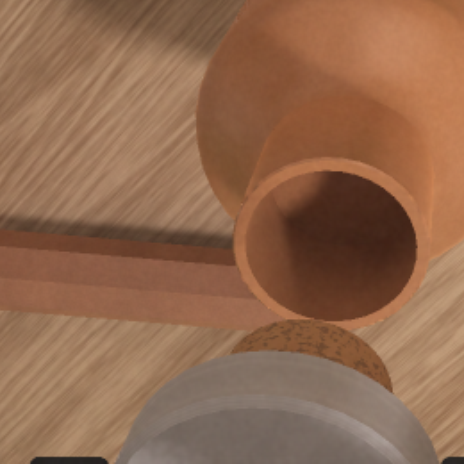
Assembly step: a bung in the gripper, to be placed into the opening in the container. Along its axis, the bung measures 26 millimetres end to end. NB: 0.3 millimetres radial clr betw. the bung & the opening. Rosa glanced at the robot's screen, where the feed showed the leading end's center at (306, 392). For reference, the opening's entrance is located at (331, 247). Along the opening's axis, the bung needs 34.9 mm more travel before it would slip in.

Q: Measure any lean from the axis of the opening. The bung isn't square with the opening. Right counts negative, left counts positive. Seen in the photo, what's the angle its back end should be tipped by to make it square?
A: -2°
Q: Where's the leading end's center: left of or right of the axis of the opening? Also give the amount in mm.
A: 1 mm right
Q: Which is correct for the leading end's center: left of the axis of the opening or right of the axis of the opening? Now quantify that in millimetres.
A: 1 mm right
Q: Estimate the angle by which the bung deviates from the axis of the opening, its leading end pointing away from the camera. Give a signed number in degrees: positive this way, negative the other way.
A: -1
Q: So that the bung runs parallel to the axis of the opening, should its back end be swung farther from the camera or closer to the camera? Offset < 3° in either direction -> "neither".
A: neither
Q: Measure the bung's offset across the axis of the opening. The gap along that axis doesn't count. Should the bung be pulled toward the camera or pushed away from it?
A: pulled
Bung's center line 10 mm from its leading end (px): (293, 444)
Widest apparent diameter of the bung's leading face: 173 px
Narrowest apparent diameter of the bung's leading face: 140 px
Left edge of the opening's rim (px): (246, 231)
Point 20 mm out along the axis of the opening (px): (315, 318)
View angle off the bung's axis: 40°
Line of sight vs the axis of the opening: 31°
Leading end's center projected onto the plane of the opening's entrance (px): (335, 256)
